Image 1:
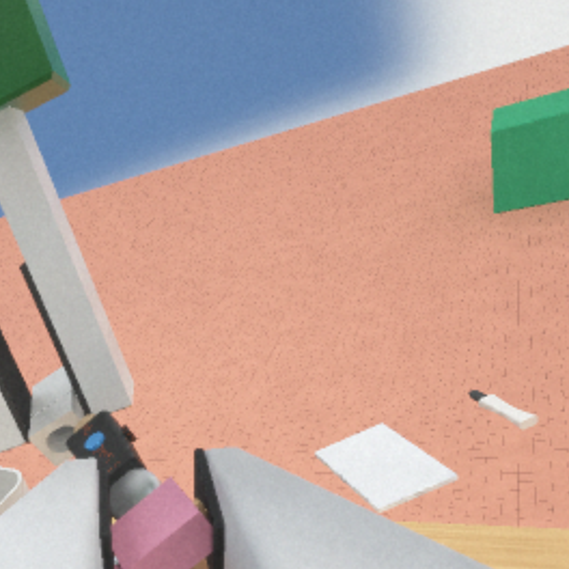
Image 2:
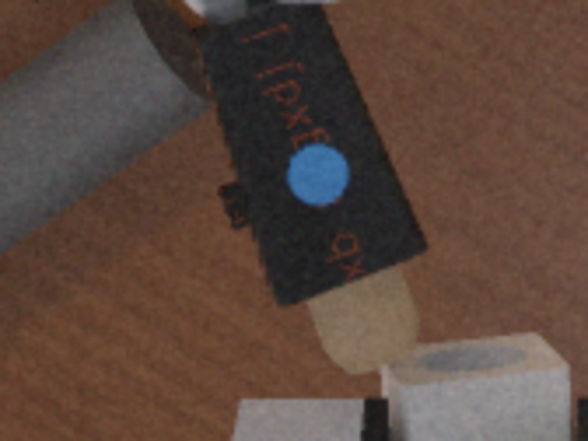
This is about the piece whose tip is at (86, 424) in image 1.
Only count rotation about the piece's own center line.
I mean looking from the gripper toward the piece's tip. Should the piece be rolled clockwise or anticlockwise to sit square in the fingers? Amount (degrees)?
33° clockwise
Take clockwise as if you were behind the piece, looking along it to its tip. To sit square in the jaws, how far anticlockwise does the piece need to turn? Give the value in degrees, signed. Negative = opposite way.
-33
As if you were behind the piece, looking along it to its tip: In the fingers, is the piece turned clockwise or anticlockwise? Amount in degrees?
33° anticlockwise
